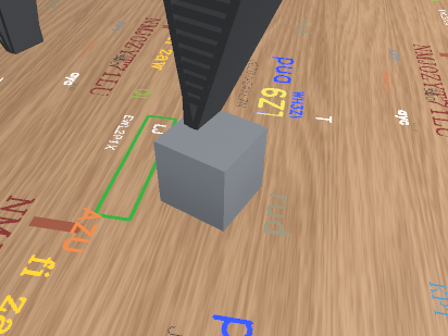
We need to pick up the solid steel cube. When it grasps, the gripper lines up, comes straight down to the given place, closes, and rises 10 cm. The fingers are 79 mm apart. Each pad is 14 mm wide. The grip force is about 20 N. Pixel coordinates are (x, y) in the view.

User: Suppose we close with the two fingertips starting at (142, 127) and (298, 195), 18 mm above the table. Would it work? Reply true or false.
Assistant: true
